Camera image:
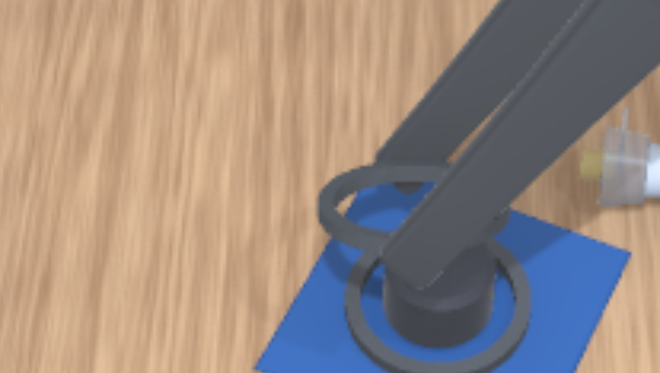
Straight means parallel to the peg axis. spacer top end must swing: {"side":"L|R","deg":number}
{"side":"R","deg":2.8}

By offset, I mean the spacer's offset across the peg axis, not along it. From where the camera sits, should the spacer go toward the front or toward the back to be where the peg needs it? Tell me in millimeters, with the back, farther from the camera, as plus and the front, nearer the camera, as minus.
-4.3 mm

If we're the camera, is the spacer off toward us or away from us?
away from us

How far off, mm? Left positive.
6.3 mm

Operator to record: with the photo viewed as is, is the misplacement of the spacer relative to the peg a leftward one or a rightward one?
Leftward

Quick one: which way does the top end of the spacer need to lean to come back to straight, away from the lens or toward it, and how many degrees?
Toward the lens, 27.4°

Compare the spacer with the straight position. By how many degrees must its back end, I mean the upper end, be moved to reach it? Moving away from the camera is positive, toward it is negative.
-27.4°
